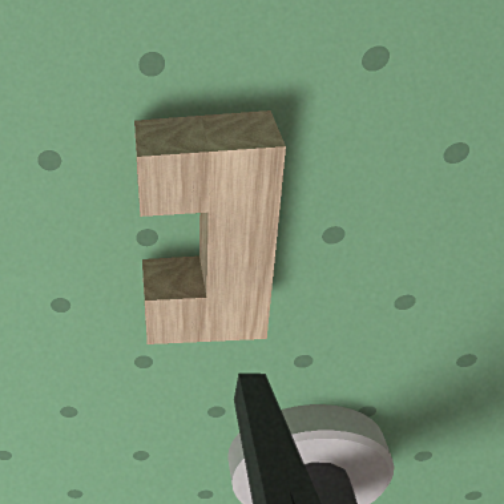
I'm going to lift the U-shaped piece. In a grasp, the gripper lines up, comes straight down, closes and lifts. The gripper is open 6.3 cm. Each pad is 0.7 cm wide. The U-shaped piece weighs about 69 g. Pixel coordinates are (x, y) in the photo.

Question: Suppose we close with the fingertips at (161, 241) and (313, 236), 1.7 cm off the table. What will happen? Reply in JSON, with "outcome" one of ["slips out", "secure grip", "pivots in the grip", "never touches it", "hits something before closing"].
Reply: {"outcome": "secure grip"}
